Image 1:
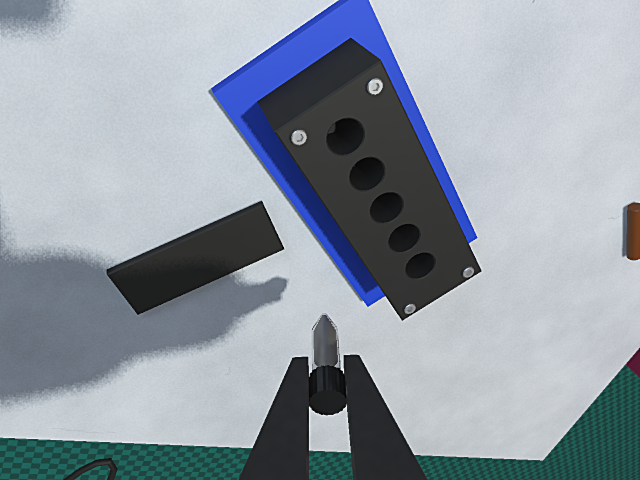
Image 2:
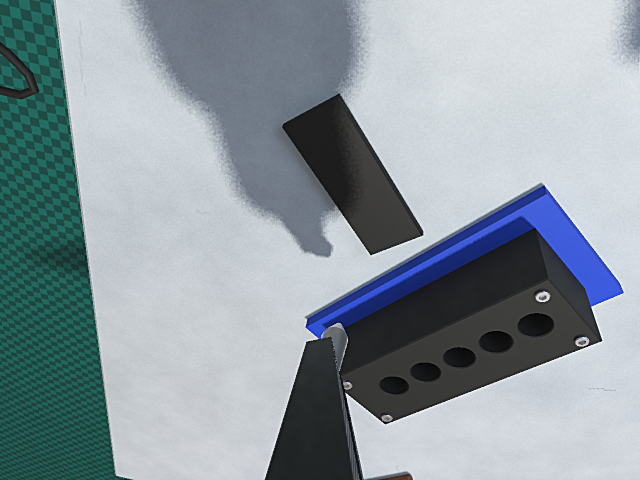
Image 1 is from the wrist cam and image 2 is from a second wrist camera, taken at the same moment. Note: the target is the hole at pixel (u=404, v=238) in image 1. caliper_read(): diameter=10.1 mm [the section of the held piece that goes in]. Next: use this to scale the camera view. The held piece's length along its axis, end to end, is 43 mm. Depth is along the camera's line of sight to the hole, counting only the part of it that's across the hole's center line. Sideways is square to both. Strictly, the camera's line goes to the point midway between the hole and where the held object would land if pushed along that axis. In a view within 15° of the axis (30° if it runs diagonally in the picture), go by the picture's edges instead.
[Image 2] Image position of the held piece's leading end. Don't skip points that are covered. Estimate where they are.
[338, 325]
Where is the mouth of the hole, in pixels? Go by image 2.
[425, 372]
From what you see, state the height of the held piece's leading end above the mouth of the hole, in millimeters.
0.5 mm
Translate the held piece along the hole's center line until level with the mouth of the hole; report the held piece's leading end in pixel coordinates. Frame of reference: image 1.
[323, 314]
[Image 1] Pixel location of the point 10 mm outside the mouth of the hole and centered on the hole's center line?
[415, 253]
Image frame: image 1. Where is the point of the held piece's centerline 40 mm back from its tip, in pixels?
[327, 394]
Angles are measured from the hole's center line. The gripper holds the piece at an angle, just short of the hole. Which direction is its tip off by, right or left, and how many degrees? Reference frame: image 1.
Right, 13 degrees
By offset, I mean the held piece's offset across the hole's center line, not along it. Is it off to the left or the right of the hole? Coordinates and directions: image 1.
left
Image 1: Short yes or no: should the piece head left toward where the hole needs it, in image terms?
No
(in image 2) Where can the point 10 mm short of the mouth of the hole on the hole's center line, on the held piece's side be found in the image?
[425, 392]
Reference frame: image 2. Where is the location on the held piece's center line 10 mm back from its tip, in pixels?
[334, 339]
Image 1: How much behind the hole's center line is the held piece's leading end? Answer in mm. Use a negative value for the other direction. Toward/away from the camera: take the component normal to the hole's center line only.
13.3
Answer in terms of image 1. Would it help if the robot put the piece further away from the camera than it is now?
No
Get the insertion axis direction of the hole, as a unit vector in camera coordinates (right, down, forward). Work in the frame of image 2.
[0.14, -0.63, 0.76]
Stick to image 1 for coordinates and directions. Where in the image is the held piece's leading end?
[324, 315]
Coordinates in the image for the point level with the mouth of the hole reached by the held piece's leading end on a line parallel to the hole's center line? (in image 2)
[339, 324]
